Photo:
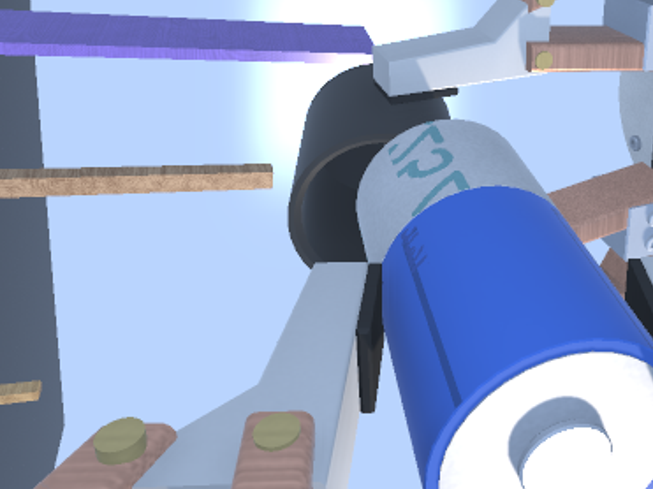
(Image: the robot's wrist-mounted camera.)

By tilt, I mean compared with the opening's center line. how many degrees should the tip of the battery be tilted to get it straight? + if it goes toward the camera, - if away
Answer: -1.5°

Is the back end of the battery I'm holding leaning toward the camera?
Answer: No.

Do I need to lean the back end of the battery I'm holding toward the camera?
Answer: Yes.

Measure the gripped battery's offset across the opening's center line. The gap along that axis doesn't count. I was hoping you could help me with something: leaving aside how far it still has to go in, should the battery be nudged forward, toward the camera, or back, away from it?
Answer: back

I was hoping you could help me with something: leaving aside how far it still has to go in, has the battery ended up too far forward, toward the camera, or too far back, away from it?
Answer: forward

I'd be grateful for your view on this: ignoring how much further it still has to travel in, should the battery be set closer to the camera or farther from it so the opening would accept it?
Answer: farther

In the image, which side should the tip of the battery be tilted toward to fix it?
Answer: Right

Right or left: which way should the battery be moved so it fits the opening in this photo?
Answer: left

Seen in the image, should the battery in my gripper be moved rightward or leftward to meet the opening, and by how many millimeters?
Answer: Leftward, 12.4 mm

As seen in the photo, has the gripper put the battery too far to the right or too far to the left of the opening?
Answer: It has put it too far to the right.
